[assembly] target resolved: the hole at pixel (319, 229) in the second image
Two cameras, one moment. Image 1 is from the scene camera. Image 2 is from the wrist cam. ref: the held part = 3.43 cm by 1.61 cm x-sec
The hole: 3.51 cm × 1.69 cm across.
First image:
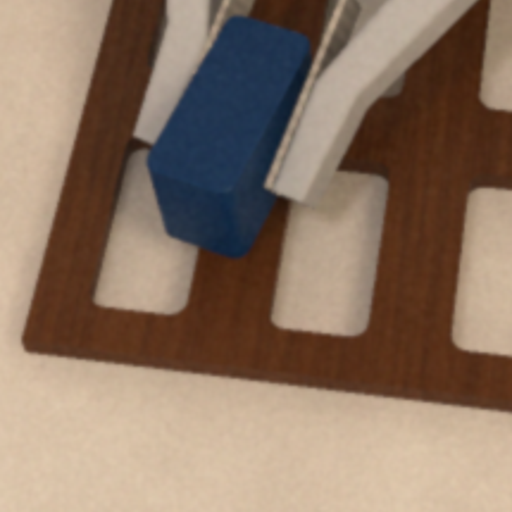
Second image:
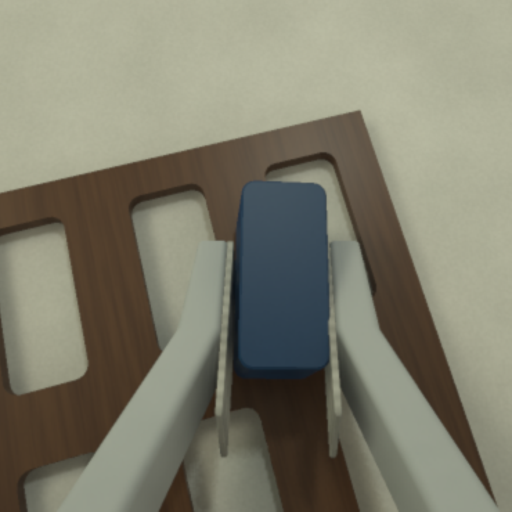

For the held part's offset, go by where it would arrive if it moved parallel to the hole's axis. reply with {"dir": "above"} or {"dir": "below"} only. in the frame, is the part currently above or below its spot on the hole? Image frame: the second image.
{"dir": "below"}
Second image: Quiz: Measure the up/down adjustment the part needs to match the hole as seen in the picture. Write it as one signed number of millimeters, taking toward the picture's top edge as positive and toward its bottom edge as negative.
+14.6 mm
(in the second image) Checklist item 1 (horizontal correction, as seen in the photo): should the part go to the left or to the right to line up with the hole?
Right
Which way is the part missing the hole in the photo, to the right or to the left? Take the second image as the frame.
It's missing it to the left.
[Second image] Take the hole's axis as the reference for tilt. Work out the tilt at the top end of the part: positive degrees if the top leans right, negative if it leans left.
+3°
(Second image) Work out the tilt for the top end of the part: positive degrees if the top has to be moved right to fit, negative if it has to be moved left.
-3°
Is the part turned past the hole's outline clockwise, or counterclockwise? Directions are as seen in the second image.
clockwise
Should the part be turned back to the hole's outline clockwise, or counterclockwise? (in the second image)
counterclockwise
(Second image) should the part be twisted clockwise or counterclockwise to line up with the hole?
counterclockwise
